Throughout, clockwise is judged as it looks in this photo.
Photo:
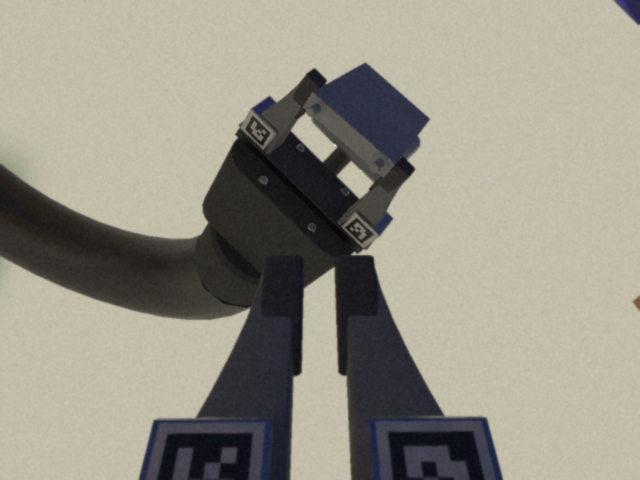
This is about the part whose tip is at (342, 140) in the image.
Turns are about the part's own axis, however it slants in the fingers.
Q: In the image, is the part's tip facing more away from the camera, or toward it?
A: toward
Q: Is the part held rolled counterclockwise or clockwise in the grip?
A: counterclockwise
